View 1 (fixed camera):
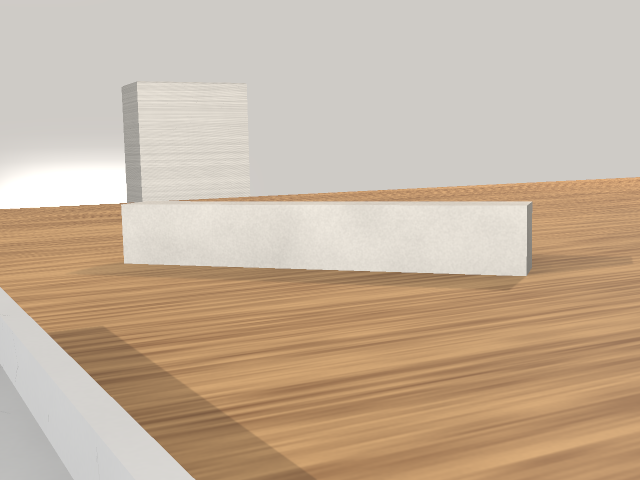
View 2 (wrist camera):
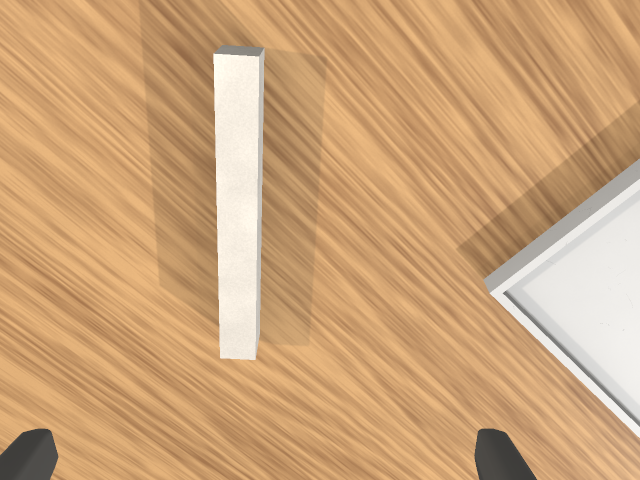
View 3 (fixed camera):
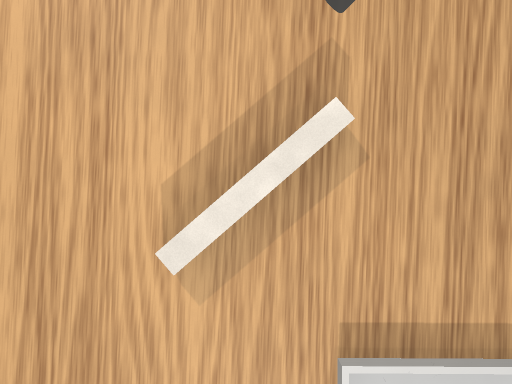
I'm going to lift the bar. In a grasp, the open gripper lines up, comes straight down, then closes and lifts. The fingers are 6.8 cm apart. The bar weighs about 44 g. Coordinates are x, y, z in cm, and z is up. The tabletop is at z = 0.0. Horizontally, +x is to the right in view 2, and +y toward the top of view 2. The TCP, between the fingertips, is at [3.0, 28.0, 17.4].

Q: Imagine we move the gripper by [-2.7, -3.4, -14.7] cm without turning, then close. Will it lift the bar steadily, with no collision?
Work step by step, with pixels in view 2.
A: Open fingertips: [152, 234] and [318, 233]
Their height above the table: 2.7 cm
Way in: clear.
Between the pads: nothing. They close 0.6 cm short of it.
Answer: No
